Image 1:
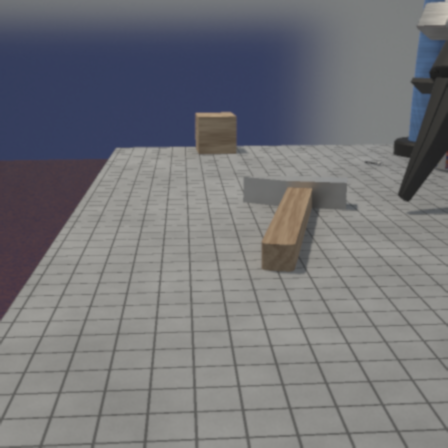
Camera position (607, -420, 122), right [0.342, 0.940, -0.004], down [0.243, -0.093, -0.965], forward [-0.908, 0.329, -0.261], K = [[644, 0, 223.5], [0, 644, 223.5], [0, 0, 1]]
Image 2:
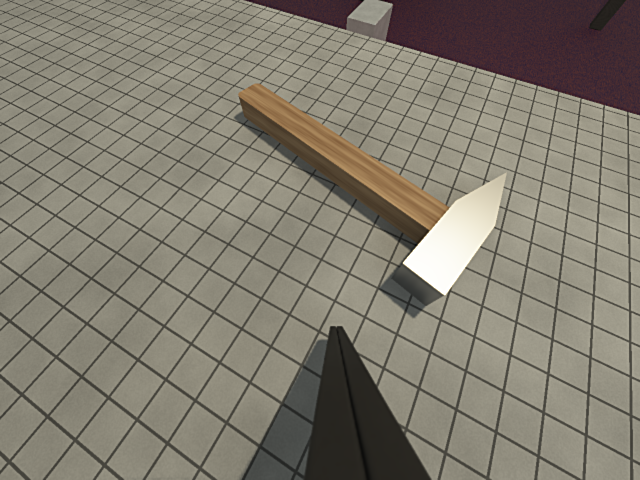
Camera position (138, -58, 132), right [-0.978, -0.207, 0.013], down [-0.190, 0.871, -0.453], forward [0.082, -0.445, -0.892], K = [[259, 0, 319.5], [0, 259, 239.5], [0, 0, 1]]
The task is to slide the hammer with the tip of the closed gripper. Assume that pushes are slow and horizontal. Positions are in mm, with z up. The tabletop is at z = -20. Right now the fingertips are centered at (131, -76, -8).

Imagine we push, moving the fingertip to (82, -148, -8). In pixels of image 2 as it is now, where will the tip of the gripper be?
(435, 232)

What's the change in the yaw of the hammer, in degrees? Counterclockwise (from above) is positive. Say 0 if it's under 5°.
0

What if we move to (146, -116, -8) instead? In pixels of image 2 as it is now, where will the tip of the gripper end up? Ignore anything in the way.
(323, 259)
